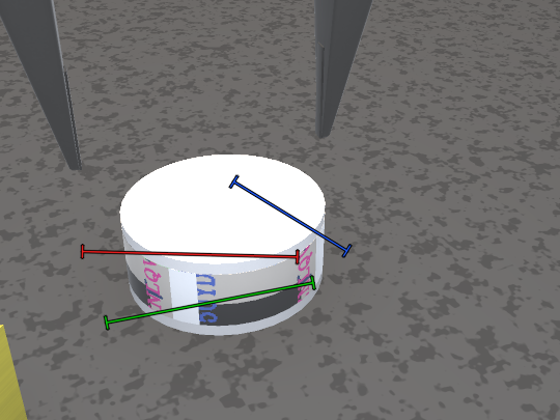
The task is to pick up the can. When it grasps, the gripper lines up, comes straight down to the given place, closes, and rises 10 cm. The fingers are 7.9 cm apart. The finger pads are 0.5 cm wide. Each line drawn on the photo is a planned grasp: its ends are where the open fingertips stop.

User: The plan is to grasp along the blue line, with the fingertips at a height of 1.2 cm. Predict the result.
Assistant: It slips out as the fingers close.
